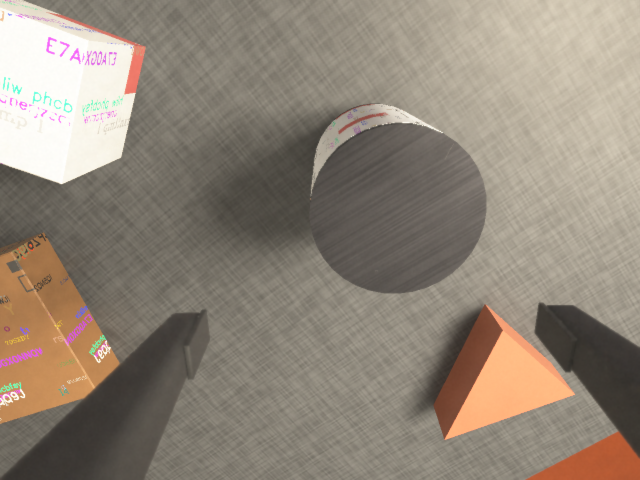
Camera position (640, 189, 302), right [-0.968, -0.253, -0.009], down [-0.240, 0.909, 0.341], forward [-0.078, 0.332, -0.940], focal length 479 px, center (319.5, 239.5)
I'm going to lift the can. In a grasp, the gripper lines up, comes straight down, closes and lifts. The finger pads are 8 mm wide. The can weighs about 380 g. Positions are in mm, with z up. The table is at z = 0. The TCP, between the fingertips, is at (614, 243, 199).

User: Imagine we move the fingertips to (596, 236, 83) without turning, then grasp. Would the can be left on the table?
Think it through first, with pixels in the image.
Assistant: Open fingertips: (304, 194) and (474, 190)
Their height above the table: 83 mm
Way in: clear.
The fingers overlap it by 27 mm from their tips.
Width at the pads: 73 mm
Once gripped, the pads press on it head-on.
Weight: about 380 g
Center of mass: (382, 183), 2 mm horizontally from the middle of where it's gripped
The pads can hold that.
Answer: No.

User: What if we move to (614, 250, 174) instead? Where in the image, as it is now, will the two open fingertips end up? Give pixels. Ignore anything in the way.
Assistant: (223, 300) and (492, 294)

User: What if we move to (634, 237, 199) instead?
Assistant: (128, 282) and (466, 274)

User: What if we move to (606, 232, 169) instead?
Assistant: (264, 248) and (533, 242)

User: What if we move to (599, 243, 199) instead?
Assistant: (268, 338) and (593, 331)

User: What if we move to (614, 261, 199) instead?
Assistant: (196, 383) and (507, 377)

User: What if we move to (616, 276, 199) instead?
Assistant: (181, 428) and (480, 423)
